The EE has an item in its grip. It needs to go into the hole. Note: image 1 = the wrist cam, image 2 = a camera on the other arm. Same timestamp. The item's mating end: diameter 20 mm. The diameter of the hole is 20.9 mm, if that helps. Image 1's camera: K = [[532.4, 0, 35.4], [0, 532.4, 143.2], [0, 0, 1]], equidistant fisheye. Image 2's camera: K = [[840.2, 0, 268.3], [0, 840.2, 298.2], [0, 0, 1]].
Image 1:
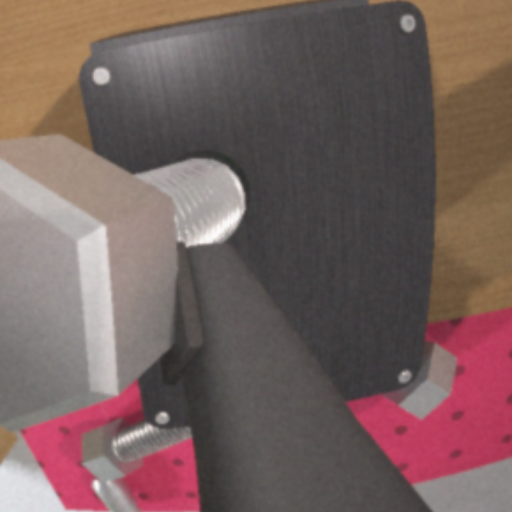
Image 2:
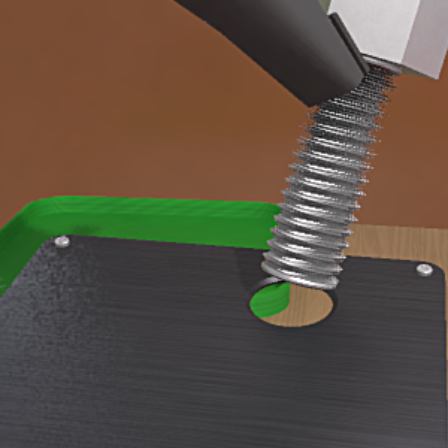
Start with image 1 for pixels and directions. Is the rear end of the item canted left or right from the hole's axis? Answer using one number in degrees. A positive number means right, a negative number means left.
-21
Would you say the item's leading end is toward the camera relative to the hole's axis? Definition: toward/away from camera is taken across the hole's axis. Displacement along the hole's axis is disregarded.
yes
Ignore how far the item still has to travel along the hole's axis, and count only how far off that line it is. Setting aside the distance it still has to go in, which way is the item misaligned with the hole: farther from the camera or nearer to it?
Nearer
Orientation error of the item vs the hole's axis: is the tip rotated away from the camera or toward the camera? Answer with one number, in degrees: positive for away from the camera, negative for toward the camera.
15
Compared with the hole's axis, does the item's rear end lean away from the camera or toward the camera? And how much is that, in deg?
15° toward
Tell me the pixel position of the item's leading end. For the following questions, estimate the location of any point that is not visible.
(204, 201)
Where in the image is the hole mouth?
(202, 197)
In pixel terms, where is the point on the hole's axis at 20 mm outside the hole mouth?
(209, 230)
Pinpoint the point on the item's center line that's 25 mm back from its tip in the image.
(159, 223)
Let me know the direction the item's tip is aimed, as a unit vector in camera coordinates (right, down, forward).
[0.60, -0.07, 0.79]
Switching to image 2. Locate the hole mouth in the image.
(291, 299)
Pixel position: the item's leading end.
(297, 277)
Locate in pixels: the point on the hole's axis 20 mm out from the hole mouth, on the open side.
(291, 229)
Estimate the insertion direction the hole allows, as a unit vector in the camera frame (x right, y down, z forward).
[0.01, 0.83, 0.56]
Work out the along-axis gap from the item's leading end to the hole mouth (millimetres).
7
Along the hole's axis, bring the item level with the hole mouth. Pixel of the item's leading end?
(297, 300)
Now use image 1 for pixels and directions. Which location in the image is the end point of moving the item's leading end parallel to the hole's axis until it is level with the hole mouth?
(202, 191)
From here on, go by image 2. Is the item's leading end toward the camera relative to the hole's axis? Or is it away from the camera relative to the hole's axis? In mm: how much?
0 mm
